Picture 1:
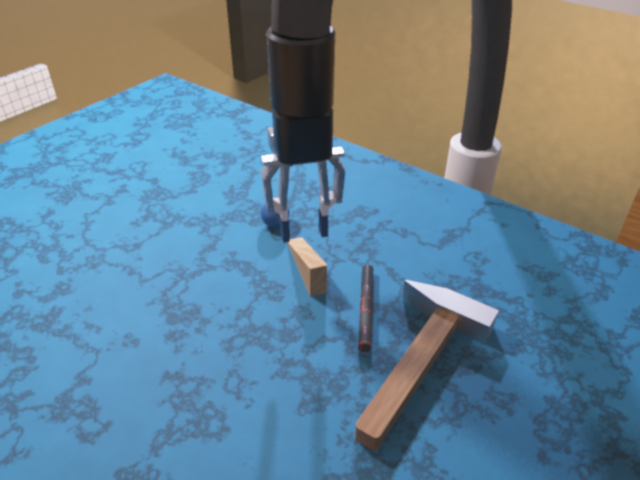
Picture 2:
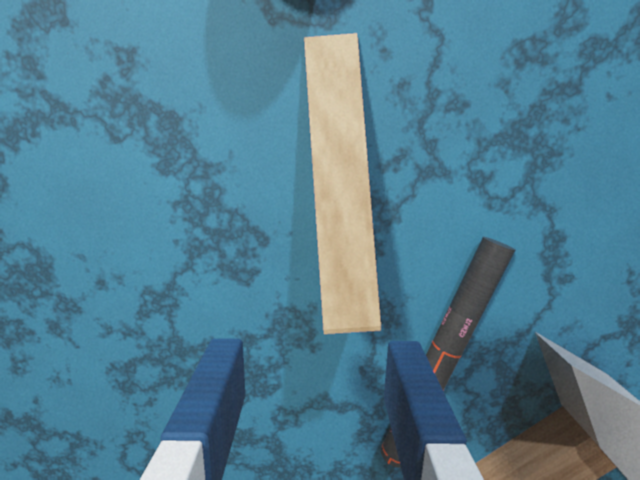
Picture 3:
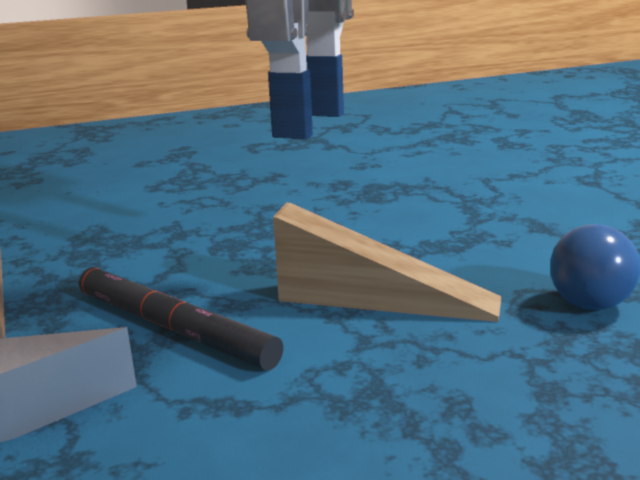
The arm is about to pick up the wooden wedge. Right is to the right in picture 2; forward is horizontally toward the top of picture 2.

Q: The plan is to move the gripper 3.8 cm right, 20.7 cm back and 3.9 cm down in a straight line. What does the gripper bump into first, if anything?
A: Nothing
